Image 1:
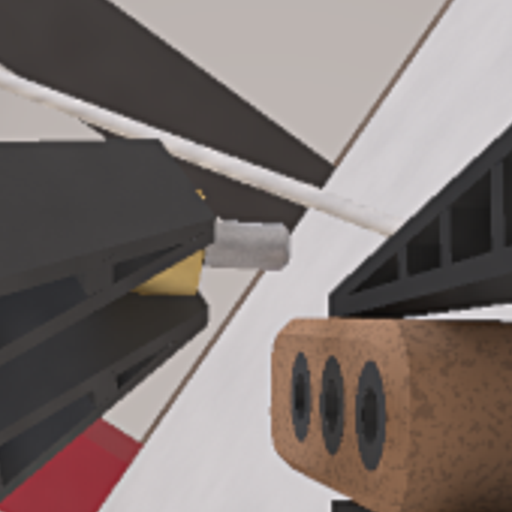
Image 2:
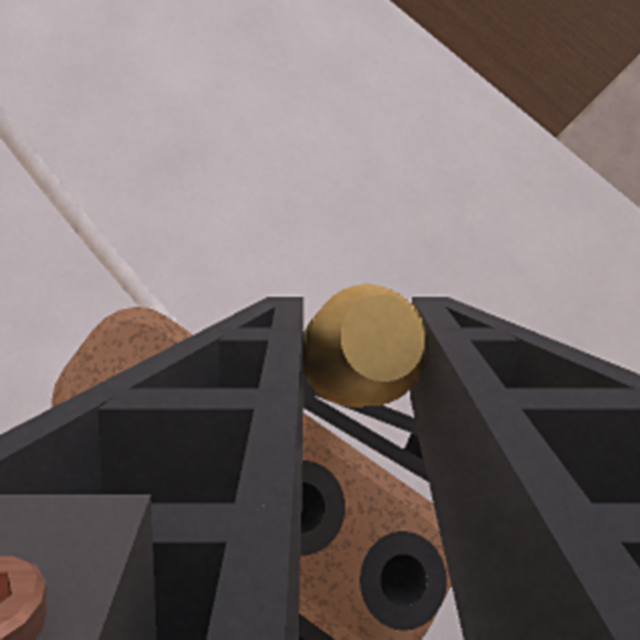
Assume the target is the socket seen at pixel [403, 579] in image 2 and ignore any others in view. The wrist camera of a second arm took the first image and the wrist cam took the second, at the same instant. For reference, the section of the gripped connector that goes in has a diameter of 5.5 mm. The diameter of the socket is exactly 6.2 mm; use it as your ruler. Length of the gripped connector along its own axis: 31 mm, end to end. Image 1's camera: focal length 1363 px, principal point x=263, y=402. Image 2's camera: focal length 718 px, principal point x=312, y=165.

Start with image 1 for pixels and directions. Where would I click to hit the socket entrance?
x=370, y=415
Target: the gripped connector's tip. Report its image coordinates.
x=287, y=248
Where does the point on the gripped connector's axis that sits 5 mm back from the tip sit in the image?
x=246, y=246
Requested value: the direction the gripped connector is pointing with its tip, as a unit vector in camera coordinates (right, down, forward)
[0.98, 0.04, 0.18]
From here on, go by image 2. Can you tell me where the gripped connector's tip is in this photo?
x=338, y=358
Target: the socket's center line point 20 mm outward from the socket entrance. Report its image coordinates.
x=444, y=632
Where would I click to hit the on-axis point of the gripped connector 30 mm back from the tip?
x=380, y=338
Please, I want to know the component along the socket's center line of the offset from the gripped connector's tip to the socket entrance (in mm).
3.9 mm
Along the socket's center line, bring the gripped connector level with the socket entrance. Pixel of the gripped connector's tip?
x=334, y=359
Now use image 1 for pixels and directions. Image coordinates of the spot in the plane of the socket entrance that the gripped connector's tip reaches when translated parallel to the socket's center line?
x=319, y=249
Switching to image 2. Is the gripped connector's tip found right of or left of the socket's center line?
Left
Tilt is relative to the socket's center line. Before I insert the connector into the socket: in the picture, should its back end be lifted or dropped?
Dropped
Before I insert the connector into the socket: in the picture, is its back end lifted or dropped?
Lifted
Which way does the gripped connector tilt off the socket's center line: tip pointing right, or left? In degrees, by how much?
Left, 0.5 degrees
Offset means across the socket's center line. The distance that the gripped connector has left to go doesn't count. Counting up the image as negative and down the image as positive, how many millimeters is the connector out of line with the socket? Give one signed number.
-28.0 mm
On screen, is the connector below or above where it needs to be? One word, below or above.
above
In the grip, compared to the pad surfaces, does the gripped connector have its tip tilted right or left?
Left
